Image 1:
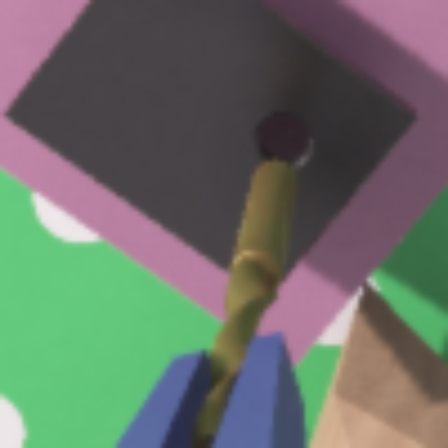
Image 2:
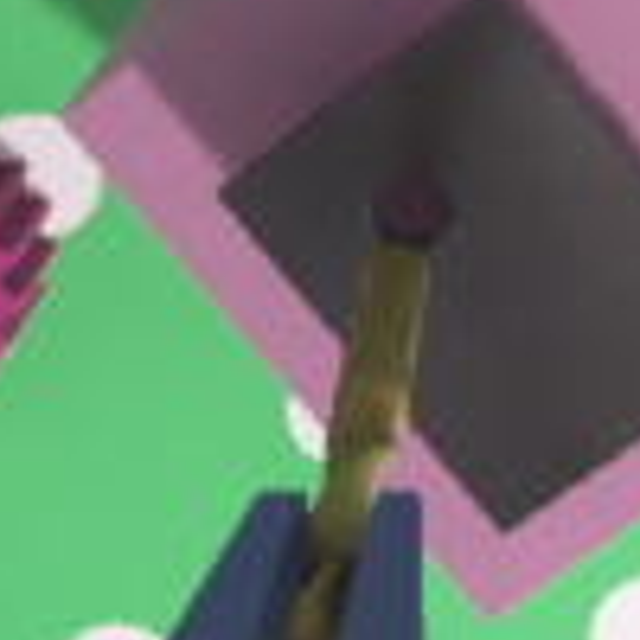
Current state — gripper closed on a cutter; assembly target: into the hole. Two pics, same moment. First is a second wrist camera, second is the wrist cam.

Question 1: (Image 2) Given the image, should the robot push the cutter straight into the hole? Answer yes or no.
Yes. It's lined up and straight, so guide it straight in.
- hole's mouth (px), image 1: [283, 141]
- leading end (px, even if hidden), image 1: [276, 179]
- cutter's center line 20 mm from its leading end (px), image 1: [261, 249]
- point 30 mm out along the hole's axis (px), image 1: [267, 235]
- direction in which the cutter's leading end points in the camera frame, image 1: [0.00, -0.22, 0.98]
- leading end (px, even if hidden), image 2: [396, 271]
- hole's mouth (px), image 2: [408, 215]
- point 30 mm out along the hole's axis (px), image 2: [375, 355]
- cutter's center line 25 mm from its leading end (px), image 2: [370, 401]
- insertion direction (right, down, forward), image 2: [0.02, -0.22, 0.97]
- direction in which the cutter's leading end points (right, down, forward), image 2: [0.00, -0.22, 0.98]
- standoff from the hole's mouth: 13 mm
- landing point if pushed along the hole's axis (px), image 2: [410, 215]
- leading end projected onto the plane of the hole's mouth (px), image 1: [282, 141]
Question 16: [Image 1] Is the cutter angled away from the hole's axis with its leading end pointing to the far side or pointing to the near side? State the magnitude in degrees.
near side, 1°
